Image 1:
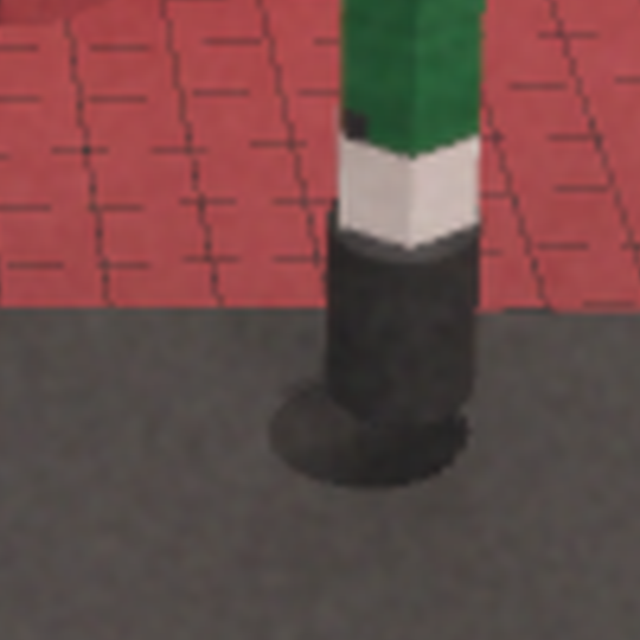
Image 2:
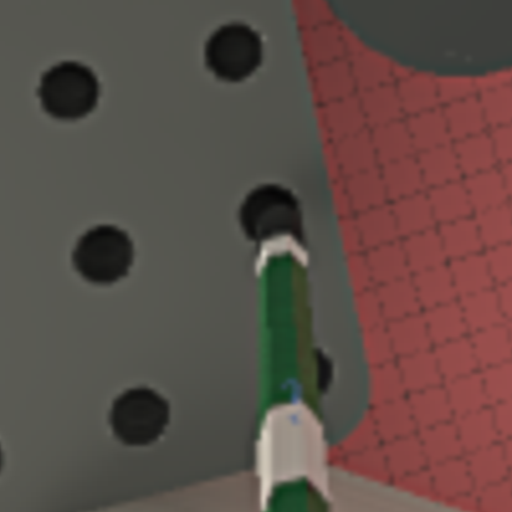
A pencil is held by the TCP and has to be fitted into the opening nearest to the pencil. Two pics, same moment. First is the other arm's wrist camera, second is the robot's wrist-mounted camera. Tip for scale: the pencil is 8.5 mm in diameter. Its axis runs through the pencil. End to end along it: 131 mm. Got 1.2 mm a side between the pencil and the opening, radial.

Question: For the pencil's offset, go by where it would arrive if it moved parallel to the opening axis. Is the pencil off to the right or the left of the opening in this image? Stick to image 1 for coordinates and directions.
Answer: The right
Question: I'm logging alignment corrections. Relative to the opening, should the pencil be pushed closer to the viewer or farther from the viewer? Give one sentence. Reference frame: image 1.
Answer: It should be pushed closer to the viewer.
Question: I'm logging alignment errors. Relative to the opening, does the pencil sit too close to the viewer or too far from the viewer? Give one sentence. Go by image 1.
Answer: It sits too far from the viewer.
